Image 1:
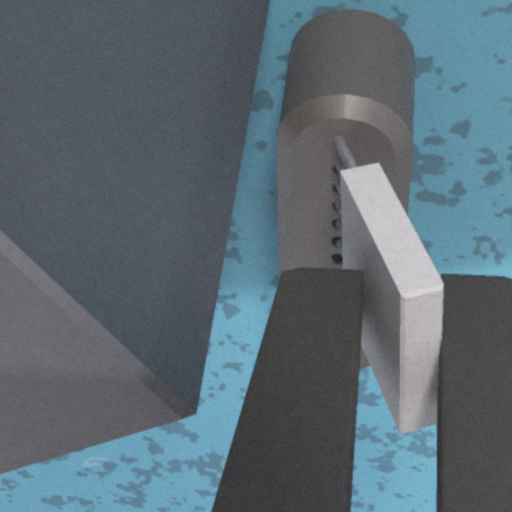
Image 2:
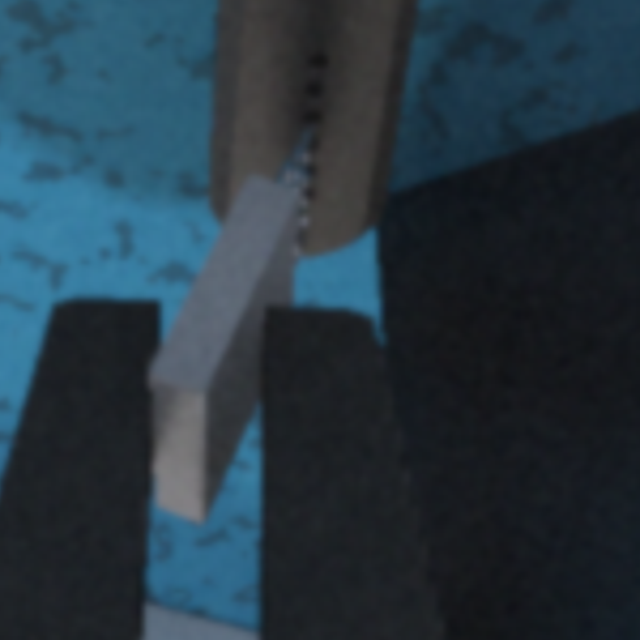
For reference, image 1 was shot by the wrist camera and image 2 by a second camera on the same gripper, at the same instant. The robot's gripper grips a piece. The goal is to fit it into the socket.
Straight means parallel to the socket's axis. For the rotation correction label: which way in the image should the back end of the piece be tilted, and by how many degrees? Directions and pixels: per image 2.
Right, 21°

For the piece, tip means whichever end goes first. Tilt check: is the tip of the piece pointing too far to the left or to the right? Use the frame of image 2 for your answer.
right
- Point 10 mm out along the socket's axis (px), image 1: (331, 295)

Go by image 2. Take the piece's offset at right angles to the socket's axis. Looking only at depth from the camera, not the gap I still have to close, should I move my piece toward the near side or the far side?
Toward the near side.

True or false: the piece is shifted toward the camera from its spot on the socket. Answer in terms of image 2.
False

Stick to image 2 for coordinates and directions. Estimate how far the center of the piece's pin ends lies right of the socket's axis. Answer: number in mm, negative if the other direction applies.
-1
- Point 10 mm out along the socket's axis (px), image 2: (313, 239)
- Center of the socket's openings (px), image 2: (310, 132)
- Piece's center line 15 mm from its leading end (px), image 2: (224, 354)
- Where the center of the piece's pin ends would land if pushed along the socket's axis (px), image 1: (340, 185)
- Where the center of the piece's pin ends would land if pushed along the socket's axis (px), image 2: (304, 176)

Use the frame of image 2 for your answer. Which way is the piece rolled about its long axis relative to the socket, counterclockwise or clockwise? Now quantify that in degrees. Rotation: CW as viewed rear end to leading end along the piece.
1 degree counterclockwise
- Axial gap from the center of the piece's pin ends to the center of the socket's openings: 1 mm

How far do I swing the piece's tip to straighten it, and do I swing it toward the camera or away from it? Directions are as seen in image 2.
5°, away from the camera

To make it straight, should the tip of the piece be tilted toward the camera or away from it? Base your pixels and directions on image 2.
The tip should be tilted 5° away from the camera.
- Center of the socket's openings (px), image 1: (338, 216)
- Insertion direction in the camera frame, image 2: [0.07, -0.66, 0.75]
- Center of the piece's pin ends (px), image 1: (339, 192)
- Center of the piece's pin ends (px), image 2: (304, 186)
